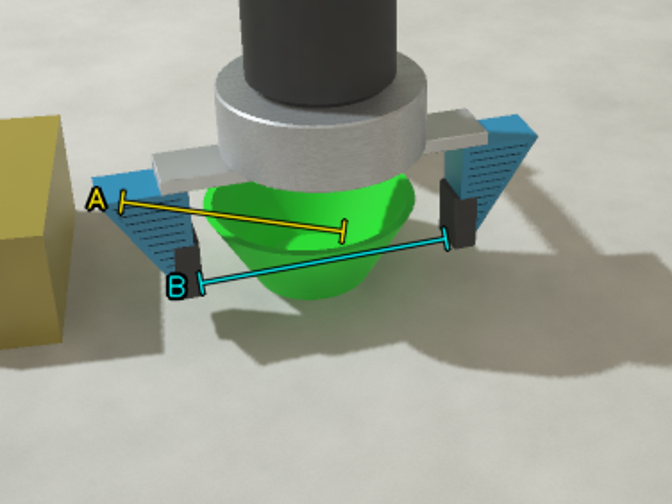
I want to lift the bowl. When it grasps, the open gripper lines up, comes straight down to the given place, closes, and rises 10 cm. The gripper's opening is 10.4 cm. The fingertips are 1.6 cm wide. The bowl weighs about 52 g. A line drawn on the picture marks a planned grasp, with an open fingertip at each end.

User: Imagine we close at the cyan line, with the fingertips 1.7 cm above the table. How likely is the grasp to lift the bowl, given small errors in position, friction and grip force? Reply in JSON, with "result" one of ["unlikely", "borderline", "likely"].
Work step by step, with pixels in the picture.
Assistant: Open fingertips: (200, 283) and (445, 238)
Way in: clear.
The fingers overlap it by 1.8 cm from their tips.
Width at the pads: 8.2 cm
Once gripped, the pads press on it about 10° from head-on.
Weight: about 52 g
Center of mass: (311, 236), 2.2 cm horizontally from the middle of where it's gripped
The pads can hold that.
Answer: {"result": "likely"}
